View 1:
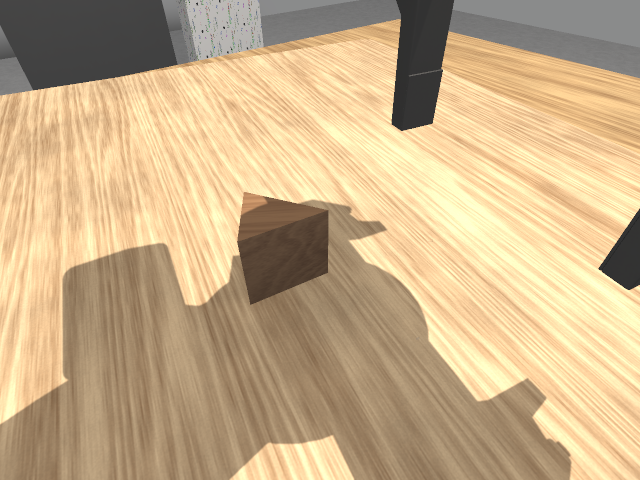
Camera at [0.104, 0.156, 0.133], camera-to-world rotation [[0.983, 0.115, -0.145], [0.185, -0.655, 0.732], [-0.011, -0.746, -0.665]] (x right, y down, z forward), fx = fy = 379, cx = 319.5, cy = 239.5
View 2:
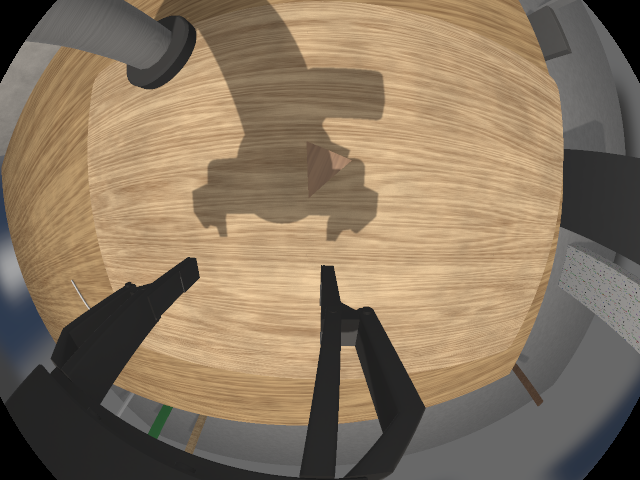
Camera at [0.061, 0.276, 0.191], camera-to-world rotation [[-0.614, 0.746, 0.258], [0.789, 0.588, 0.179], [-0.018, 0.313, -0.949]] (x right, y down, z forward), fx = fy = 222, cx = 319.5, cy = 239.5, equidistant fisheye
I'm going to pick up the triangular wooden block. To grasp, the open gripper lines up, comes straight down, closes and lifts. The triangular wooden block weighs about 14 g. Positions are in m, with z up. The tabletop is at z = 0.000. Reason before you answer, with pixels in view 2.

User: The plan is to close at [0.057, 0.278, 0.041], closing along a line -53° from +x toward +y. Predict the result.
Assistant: Open fingertips: [263, 167] and [395, 170]
Their height above the table: 0.041 m
Way in: clear.
Between the pads: nothing. They close 0.003 m short of it.
Answer: The fingers miss it, and close on air.
